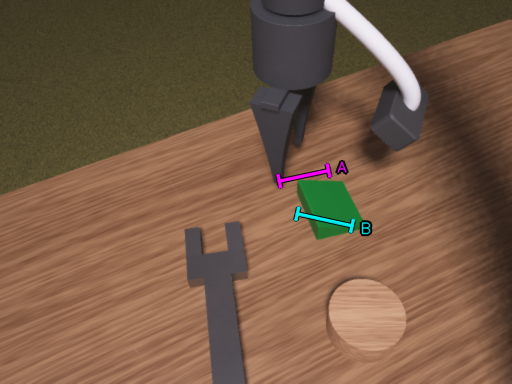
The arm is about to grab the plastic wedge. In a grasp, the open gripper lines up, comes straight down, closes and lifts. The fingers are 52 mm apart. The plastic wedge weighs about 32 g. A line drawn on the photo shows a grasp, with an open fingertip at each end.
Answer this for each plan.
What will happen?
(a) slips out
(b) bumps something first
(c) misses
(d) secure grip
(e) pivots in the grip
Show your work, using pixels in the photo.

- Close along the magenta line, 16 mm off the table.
Open fingertips: (279, 181) and (328, 170)
Way in: clear.
Between the pads: nothing. They close 4 mm to the side of it.
Answer: c
